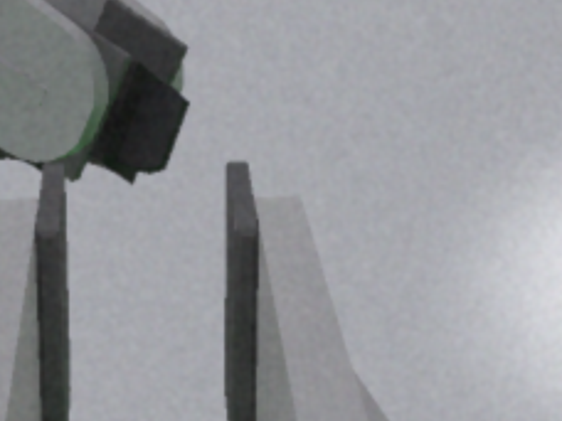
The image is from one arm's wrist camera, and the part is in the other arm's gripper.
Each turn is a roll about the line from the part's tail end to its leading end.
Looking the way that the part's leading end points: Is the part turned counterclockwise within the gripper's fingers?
yes
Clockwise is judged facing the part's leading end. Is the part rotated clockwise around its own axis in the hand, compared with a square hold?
yes
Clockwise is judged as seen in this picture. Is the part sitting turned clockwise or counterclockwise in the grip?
clockwise
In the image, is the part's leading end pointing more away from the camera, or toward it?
toward
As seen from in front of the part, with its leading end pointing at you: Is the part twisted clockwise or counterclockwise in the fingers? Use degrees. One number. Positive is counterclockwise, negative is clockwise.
-27
